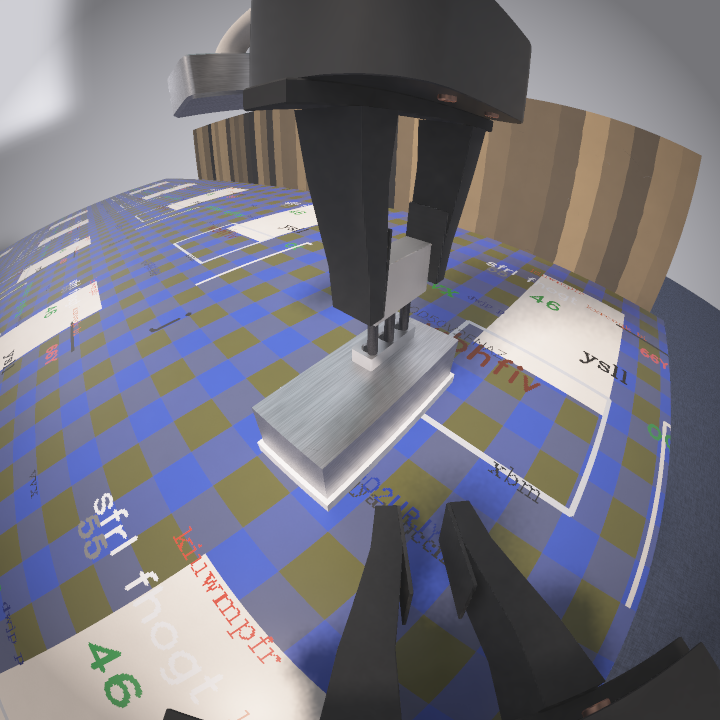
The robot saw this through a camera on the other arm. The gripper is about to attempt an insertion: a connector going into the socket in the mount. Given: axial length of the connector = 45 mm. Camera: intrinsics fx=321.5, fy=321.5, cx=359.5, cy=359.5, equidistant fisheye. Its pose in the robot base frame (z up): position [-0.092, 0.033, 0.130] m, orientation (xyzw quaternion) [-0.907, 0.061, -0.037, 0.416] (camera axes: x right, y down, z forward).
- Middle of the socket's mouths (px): (385, 336)
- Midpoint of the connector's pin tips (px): (388, 339)
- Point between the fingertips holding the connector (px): (394, 290)
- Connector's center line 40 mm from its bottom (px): (392, 261)
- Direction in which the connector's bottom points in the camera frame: [0.01, 0.74, 0.67]

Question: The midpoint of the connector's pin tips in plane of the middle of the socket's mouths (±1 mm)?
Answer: Yes
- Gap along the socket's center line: 0.7 mm
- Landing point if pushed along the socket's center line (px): (388, 340)
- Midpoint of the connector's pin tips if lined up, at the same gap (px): (385, 334)

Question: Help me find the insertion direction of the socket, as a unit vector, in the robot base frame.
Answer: [0.00, 0.00, -1.00]

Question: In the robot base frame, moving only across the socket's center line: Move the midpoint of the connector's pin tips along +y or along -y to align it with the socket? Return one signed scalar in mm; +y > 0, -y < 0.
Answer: 3.7

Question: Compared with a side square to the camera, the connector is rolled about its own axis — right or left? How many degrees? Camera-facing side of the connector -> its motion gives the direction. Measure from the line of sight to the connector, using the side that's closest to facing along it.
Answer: Left, 35°

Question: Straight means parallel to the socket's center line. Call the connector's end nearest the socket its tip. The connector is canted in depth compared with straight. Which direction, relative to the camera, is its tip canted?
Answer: Away from the camera

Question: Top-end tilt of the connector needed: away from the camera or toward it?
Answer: The top end needs tilting 2° away from the camera.

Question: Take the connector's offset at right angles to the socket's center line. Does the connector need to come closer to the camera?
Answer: No.

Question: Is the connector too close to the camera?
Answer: Yes.

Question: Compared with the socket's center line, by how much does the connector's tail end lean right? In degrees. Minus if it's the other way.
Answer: -1

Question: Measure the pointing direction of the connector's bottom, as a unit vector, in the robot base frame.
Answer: [0.03, 0.03, -1.00]

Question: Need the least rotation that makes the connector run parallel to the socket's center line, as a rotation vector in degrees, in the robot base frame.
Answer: [-2, 2, 0]

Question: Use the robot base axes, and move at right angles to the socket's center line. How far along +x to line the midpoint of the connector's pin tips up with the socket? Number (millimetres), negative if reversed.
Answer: -0.7
